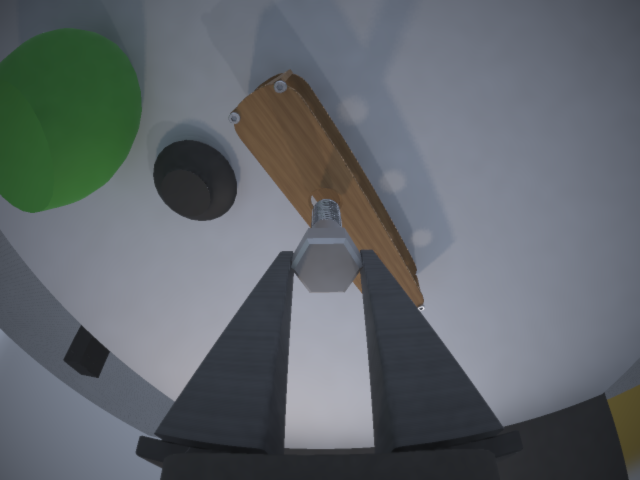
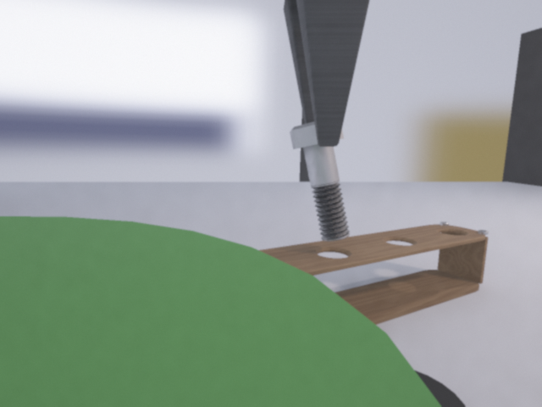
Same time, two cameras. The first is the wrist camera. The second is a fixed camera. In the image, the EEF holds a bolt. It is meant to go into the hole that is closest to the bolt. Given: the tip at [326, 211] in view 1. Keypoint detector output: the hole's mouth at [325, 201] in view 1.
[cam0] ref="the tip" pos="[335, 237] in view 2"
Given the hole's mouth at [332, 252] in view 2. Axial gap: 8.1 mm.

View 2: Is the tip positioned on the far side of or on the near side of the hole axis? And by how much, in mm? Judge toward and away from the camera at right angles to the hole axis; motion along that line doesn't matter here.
1.1 mm to the far side
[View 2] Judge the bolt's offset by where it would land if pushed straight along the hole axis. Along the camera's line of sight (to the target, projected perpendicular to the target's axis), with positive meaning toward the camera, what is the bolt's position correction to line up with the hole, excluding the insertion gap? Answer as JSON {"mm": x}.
{"mm": 1.1}
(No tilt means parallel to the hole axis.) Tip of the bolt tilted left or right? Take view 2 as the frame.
Right
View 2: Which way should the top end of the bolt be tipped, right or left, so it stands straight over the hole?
It should be tipped right.
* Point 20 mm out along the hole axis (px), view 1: [323, 222]
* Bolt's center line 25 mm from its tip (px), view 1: [326, 229]
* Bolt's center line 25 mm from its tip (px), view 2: [326, 192]
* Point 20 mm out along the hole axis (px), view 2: [334, 216]
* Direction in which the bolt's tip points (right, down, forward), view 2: [0.21, 0.97, 0.12]
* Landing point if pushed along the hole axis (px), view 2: [334, 251]
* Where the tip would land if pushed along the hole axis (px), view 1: [326, 203]
